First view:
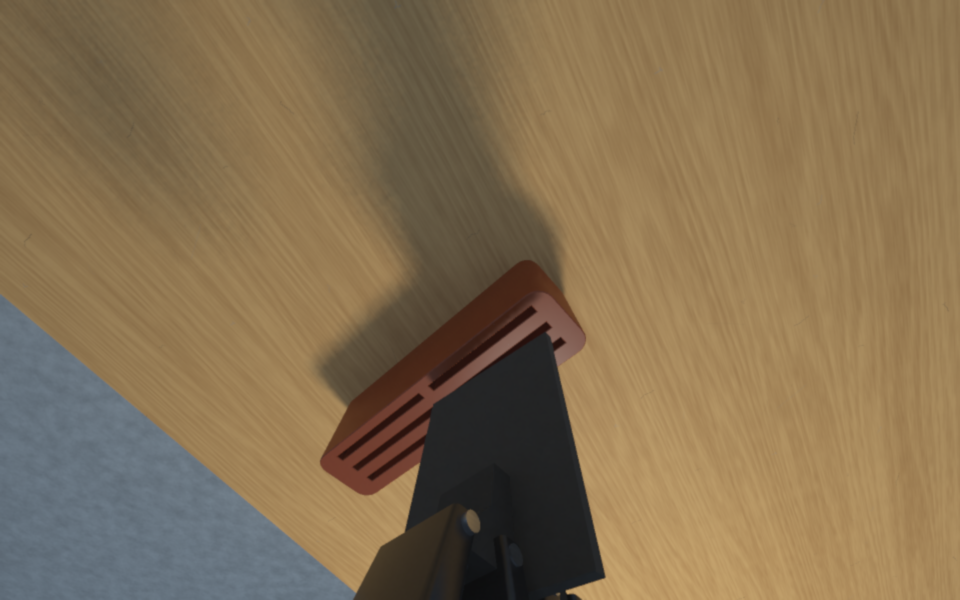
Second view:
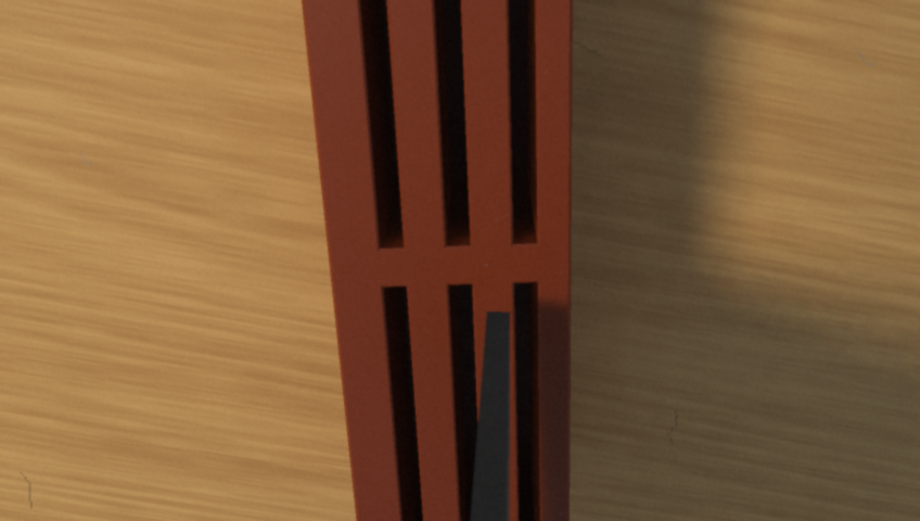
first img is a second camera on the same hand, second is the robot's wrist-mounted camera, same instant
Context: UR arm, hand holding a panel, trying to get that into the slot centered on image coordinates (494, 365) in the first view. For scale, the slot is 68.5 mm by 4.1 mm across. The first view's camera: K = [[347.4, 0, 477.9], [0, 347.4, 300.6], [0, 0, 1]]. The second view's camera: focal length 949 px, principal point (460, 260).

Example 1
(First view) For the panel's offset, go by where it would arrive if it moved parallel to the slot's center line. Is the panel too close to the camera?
Yes.

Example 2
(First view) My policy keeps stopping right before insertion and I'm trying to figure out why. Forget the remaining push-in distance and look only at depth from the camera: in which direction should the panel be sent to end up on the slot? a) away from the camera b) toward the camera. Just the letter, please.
a

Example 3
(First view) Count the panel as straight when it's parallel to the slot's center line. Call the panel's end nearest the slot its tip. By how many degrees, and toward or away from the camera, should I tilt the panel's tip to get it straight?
5 degrees, away from the camera.

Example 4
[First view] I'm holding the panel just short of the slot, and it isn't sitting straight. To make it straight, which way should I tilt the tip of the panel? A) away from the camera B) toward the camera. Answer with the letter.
A

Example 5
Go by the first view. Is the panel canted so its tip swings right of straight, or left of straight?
Right

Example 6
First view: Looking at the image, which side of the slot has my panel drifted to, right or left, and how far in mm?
Left, 3.4 mm

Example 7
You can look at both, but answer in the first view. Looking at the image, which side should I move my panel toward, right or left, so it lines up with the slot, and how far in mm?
Right, 3.4 mm

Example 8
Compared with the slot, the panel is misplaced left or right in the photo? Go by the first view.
Left
